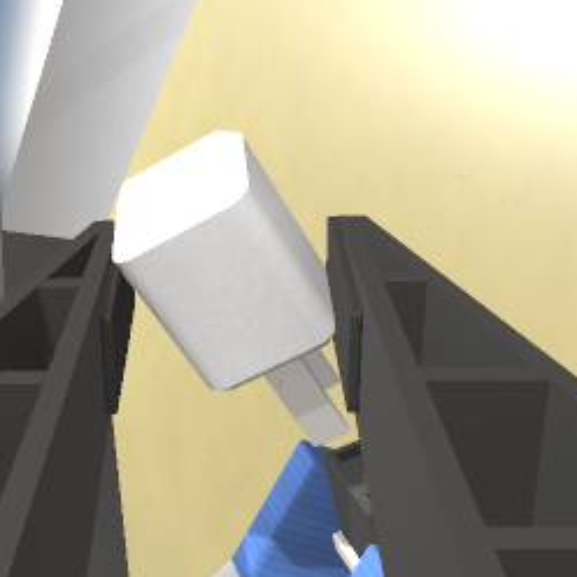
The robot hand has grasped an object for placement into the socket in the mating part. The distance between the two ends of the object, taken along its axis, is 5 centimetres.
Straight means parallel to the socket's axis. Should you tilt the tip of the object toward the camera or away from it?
toward

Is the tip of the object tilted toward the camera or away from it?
away

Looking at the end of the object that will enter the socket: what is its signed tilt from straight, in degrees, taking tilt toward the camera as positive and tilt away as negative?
-4°

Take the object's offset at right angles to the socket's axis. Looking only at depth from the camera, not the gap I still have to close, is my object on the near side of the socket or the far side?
It's on the near side.

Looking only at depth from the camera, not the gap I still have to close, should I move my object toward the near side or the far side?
Toward the far side.

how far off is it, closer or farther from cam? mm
closer, 2 mm

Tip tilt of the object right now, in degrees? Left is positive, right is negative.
-16°

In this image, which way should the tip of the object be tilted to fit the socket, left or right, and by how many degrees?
Left, 16 degrees

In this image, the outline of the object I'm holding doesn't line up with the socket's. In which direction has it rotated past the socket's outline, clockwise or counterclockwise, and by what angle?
Clockwise, 18°.

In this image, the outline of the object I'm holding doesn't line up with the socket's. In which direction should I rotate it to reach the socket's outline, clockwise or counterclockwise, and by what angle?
Counterclockwise, 18°.

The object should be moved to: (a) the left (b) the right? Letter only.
b

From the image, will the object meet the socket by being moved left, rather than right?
No

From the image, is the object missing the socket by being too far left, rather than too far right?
Yes
